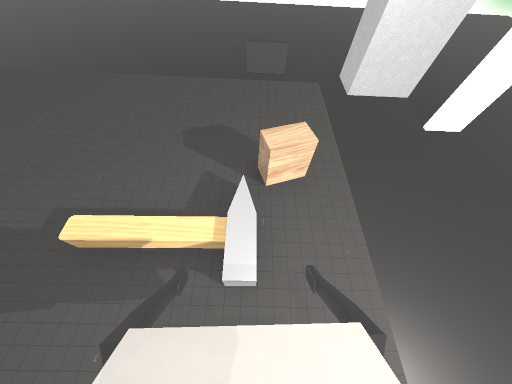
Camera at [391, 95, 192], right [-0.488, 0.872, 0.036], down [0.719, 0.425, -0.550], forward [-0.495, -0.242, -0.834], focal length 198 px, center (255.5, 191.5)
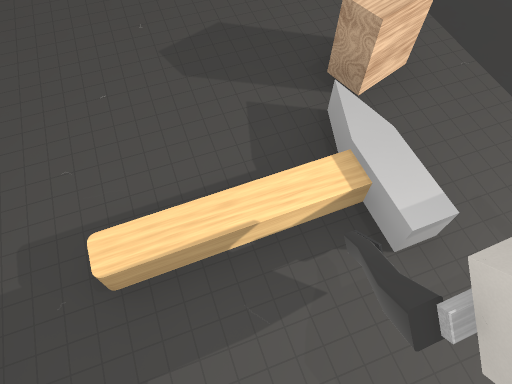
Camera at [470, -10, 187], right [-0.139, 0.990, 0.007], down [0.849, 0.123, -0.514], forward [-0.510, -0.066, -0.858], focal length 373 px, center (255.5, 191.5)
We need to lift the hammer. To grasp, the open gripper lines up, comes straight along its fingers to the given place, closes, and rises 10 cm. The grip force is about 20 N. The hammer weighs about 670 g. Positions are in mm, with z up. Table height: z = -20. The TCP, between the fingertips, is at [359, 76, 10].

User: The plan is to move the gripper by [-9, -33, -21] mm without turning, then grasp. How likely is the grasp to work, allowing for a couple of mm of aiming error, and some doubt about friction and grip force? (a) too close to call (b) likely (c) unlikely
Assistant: b

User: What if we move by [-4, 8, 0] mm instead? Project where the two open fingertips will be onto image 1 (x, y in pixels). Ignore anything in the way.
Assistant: [198, 272] and [315, 270]

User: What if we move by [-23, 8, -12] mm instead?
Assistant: [213, 257] and [318, 255]

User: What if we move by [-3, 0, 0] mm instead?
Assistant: [190, 269] and [306, 268]
